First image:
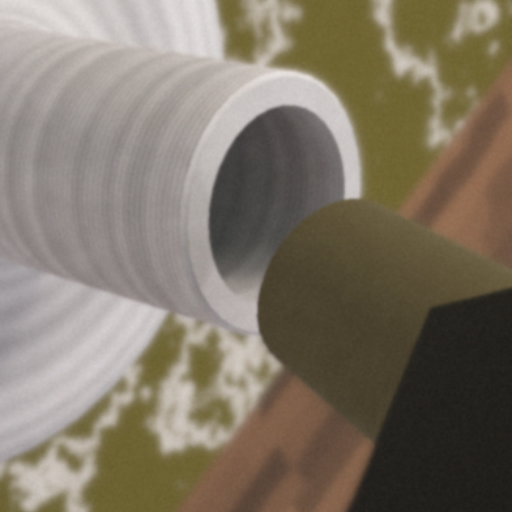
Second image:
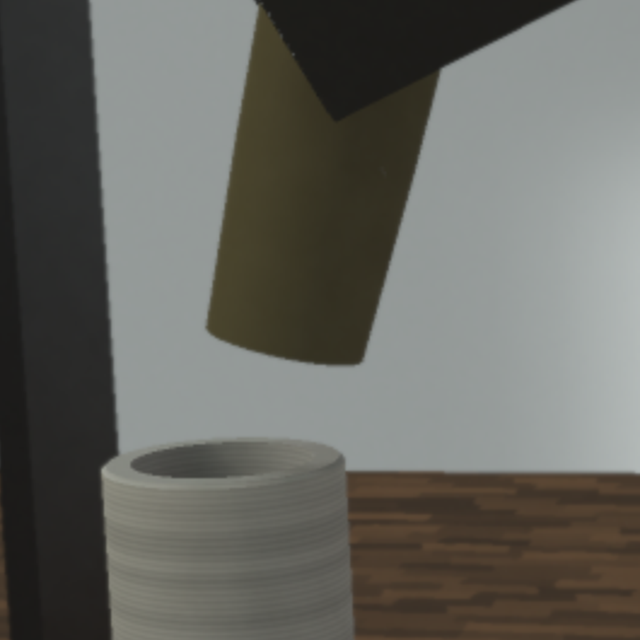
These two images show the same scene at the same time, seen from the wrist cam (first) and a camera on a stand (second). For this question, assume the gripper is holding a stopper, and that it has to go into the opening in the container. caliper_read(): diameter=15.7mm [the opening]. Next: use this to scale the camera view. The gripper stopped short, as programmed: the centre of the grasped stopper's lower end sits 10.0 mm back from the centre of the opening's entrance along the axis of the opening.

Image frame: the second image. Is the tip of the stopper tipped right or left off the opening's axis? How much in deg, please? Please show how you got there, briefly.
Tip at (284, 343)
10 mm back along its center line: (309, 227)
If it were straight, that would be at (277, 224)
The difference has a component of 31.2 px right
At about 12.25 px/mm, that's 31.2 / 12.25 = 2.5 mm
Its rear end leans asin(2.5 / 10) = 14° that way, so its tip points left
So: left, 14°
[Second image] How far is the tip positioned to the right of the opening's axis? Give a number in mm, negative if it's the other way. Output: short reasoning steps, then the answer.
Tip at (284, 343), opening at (222, 459)
Gap along the axis ≈ 10.0 mm
Pushed straight in, it lands at (290, 461)
Its miss has a component of 68.4 px right
Scale that way ≈ 11.92 px/mm
Offset = 68.4 / 11.92 = 5.7 mm
So: +5.7
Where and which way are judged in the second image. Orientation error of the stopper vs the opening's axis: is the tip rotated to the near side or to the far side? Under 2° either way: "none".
far side
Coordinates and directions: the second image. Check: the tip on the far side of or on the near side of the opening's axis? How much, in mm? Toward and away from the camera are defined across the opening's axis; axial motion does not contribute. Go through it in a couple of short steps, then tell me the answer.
The second image: tip at (284, 343), opening at (222, 459)
The first image: tip at (333, 286), opening at (280, 207)
Let g be the gap along the axis, d the offset away from the second image's camera, and s the offset to the right in the second image
s ≈ 5.7 mm
In the second image it looks 9.4 mm out along the axis: 0.98 g + 0.19 d = 9.4
In the first image it looks 4.9 mm out along the axis: 0.76 g + 0.61 d - 0.23 s = 4.9
Solving: g = 10.0 mm, d = -2.3 mm
So: near side, 2.3 mm
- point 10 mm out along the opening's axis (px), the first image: (381, 231)
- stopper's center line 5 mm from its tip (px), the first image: (378, 315)
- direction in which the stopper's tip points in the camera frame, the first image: [-0.63, -0.45, 0.63]
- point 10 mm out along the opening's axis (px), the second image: (215, 343)
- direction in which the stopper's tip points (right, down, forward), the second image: [-0.17, 0.96, 0.22]
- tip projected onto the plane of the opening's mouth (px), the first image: (231, 258)
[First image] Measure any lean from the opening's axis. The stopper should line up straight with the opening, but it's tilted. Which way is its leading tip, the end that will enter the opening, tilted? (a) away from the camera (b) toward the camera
a
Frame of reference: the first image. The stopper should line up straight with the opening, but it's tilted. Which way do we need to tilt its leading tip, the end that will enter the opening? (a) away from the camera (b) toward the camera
b
